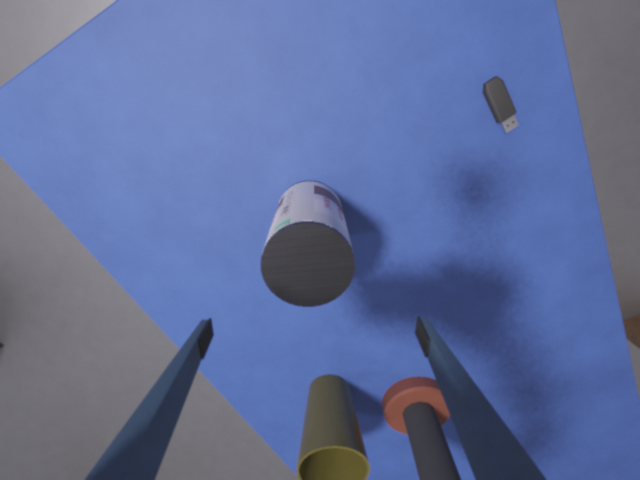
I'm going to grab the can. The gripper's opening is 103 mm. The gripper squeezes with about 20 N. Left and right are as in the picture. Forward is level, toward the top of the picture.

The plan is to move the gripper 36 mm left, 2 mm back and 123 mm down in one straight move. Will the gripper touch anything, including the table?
Yes

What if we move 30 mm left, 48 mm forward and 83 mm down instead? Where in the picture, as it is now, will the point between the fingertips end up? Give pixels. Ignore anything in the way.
[270, 190]

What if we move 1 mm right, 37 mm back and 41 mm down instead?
[316, 331]
